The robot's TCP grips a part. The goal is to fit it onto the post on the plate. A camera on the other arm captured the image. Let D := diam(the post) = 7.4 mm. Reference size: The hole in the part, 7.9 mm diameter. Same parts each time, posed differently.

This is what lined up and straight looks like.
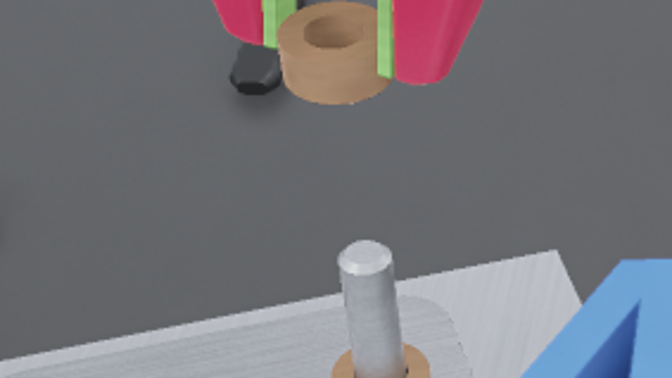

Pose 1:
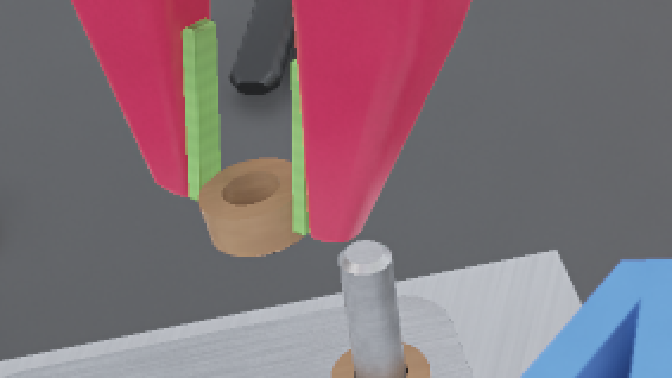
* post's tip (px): [364, 252]
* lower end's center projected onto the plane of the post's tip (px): [269, 256]
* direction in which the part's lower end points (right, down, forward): [0.10, 0.74, 0.66]

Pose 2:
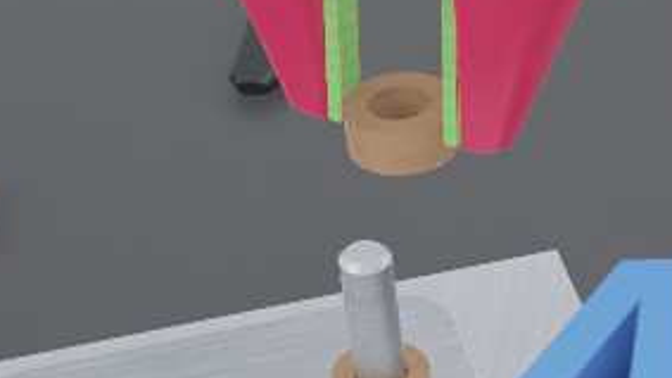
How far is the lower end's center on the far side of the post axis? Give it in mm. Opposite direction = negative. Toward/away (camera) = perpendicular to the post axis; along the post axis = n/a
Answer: -10
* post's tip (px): [364, 252]
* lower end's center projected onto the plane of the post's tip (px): [422, 292]
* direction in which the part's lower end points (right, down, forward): [0.00, 0.74, 0.67]

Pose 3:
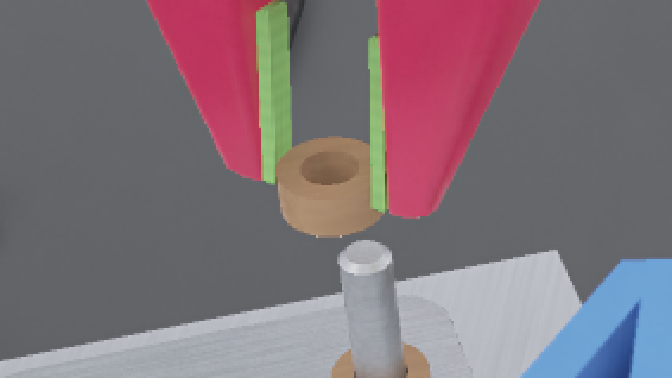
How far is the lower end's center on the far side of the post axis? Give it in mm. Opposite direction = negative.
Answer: 1
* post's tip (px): [364, 252]
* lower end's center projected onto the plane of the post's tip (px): [341, 250]
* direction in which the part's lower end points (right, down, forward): [-0.04, 0.73, 0.68]

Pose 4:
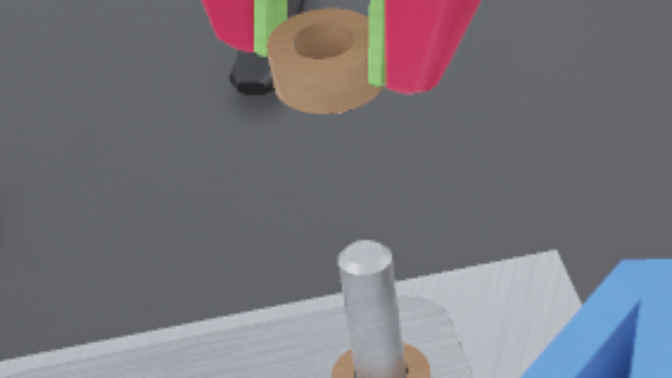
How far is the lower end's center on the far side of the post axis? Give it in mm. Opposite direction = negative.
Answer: 0
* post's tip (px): [364, 252]
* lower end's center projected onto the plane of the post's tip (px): [355, 253]
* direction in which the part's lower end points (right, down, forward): [-0.01, 0.70, 0.72]

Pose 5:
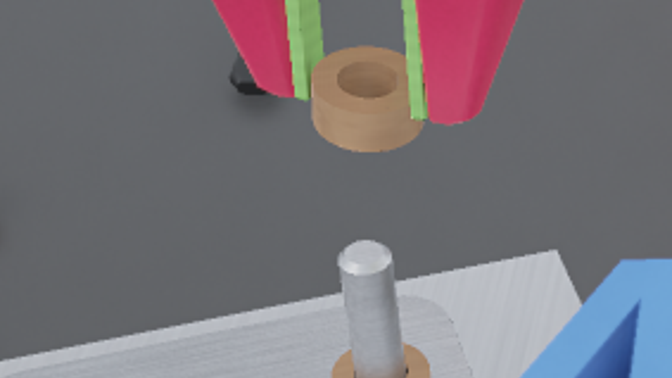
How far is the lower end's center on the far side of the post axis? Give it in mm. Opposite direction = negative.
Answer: -2
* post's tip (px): [364, 252]
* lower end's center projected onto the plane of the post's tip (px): [386, 260]
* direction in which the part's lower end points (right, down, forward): [-0.14, 0.69, 0.71]

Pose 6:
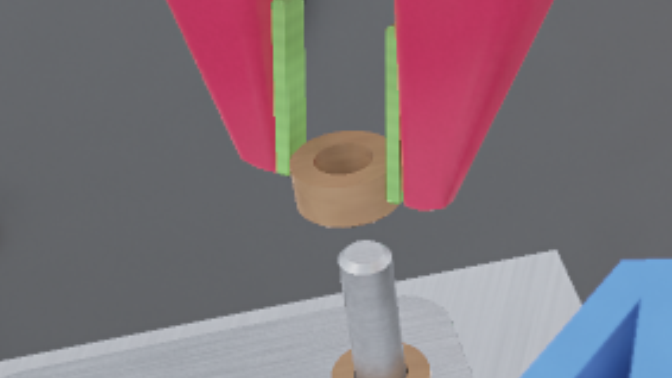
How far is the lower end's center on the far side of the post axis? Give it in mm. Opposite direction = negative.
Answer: -1
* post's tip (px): [364, 252]
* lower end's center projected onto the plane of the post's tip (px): [358, 257]
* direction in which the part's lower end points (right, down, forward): [0.01, 0.77, 0.64]

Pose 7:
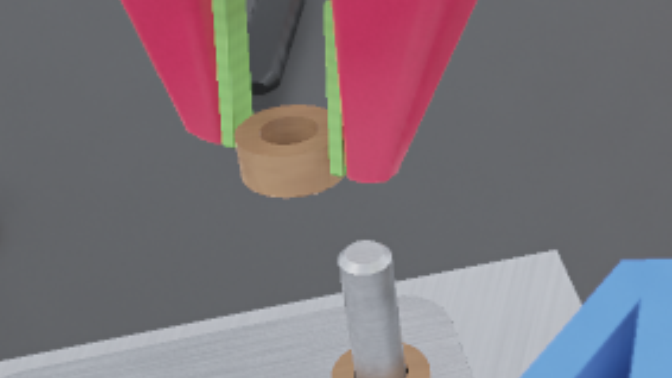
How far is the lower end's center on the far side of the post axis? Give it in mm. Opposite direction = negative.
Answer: 4
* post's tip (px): [364, 252]
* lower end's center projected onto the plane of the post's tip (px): [306, 240]
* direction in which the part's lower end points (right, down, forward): [-0.01, 0.80, 0.60]
